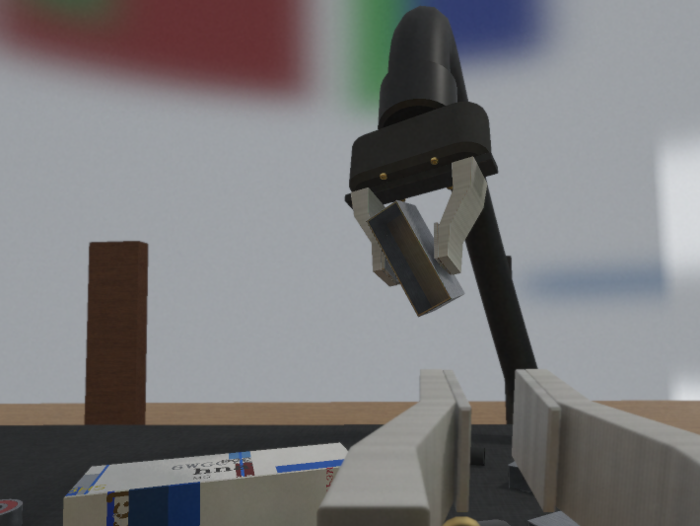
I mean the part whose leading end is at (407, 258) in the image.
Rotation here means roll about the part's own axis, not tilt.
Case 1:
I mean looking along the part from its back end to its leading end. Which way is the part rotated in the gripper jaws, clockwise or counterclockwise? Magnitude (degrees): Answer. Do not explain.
19 degrees clockwise

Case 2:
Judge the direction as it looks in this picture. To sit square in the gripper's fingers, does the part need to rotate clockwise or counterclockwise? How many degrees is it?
19 degrees clockwise
